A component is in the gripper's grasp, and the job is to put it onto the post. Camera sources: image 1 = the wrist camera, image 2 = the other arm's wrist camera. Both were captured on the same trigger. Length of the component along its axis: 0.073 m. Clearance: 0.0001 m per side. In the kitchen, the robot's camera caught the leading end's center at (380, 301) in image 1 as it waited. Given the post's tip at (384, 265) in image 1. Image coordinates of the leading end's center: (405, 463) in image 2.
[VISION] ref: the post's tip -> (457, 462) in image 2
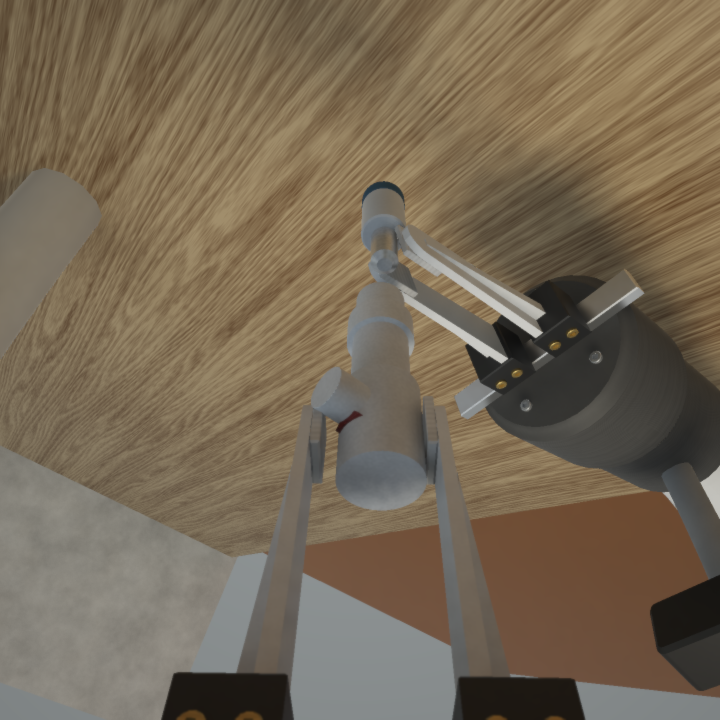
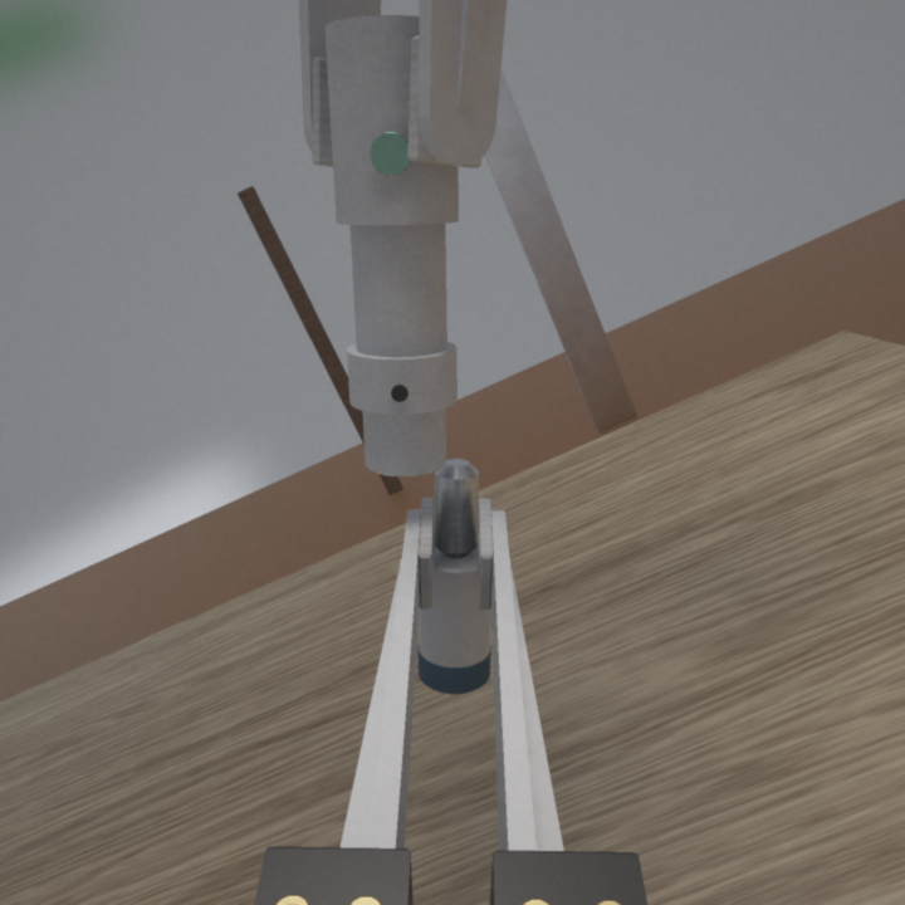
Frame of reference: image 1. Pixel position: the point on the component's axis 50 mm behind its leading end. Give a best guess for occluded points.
(380, 411)
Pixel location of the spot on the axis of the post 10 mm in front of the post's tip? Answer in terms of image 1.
(384, 281)
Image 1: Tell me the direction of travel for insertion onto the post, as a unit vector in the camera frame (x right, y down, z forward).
[0.02, -0.61, 0.79]
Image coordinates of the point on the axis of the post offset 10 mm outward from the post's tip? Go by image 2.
(457, 413)
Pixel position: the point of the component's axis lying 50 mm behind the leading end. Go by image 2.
(396, 181)
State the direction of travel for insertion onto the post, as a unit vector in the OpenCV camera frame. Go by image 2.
[-0.01, 0.95, 0.31]
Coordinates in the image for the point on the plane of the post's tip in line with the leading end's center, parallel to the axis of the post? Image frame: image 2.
(406, 474)
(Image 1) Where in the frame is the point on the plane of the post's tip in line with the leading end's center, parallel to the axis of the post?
(380, 298)
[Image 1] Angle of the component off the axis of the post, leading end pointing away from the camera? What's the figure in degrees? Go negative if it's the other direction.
-1.6
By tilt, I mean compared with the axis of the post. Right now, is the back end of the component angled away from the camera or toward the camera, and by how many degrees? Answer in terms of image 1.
Away from the camera, 1.6 degrees
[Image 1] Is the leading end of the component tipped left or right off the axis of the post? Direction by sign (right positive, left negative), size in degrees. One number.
0.2
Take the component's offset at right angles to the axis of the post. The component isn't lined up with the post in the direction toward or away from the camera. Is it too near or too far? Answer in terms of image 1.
Too far
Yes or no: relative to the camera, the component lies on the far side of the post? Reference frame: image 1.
Yes
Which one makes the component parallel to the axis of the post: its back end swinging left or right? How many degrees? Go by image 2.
right, 1.4°
